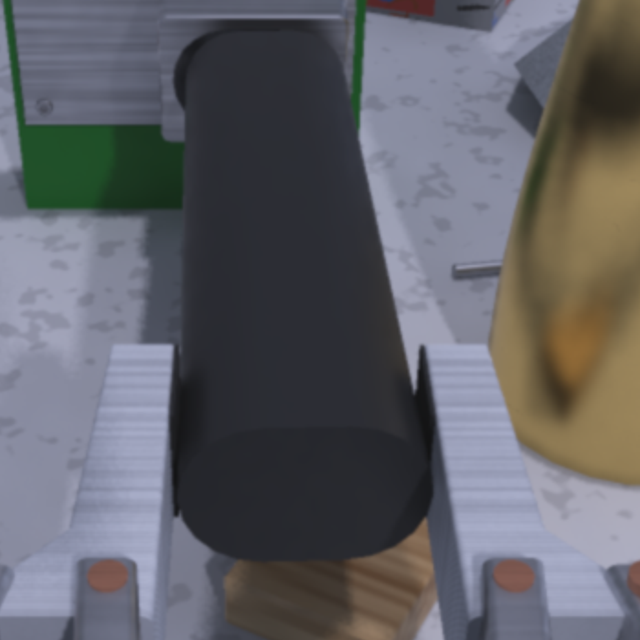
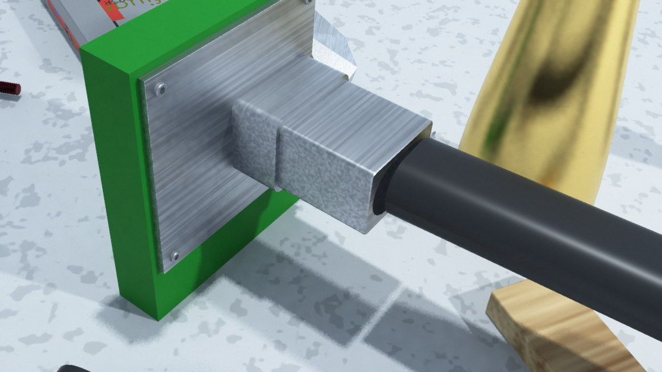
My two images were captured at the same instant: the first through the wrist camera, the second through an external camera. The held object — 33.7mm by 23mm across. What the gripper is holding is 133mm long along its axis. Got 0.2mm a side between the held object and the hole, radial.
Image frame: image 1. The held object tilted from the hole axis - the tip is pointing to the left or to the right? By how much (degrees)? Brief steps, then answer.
Tip at [265, 83]
50 mm back along its center line: [276, 195]
If it were straight, that would be at [267, 205]
The difference has a component of 9.4 px to the right
At about 5.52 px/mm, that's 9.4 / 5.52 = 1.7 mm
Its rear end leans asin(1.7 / 50) = 2° that way, so its tip points to the left
Answer: left, 2°
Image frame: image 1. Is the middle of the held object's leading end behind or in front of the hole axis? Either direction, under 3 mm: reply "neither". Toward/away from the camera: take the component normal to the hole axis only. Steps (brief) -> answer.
Image 1: tip at [265, 83], hole at [252, 81]
Image 2: tip at [409, 175], hole at [399, 177]
Let g be the gap along the axis, d the offset away from image 1's camera, and s the offset to the right in image 1
s ≈ 2.7 mm
In image 1 it looks 0.3 mm out along the axis: 0.43 g + 0.9 d - 0.01 s = 0.3
In image 2 it looks 2.7 mm out along the axis: 0.95 g + 0.23 d + 0.23 s = 2.7
Solving: g = 2.4 mm, d = -0.8 mm
Answer: neither
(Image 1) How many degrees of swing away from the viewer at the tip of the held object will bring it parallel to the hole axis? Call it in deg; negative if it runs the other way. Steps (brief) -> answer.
If it were straight, the held object would be seen about 26° from end-on
It's seen about 24° from end-on
Its rear end leans 26 - 24 = 2° toward the viewer, so its tip points away from the viewer
Answer: -2
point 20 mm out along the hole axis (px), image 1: [252, 125]
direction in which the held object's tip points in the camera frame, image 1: [-0.03, -0.58, 0.82]
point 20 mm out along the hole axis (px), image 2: [448, 203]
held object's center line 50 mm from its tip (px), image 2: [541, 233]
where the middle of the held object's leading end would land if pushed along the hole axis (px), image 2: [403, 172]
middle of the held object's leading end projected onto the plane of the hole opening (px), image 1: [265, 78]
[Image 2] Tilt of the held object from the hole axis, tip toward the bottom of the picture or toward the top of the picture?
down
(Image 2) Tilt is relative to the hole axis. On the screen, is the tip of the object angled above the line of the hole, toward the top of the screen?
No
